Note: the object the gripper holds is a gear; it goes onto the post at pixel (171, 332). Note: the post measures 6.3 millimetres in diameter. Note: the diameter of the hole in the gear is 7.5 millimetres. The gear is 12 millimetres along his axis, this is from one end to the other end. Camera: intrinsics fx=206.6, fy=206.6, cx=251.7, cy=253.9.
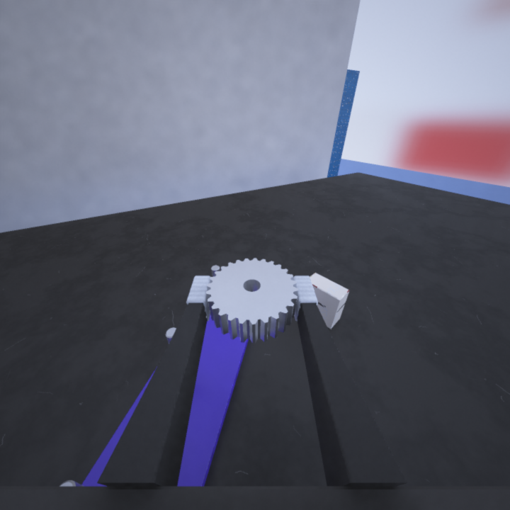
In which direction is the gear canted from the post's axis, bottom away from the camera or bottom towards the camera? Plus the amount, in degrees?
away, 2°
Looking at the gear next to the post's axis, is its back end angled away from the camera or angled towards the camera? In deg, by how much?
towards, 2°
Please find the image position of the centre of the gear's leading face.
x=252, y=304
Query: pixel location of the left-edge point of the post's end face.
x=166, y=333
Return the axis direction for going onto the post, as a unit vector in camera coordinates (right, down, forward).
[0.00, 0.84, 0.55]
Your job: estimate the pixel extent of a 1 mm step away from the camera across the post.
1.6
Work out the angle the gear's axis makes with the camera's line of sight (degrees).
41°
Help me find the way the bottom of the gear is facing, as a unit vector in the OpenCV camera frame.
[0.01, 0.81, 0.58]
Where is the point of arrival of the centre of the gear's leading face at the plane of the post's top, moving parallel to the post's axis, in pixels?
x=252, y=330
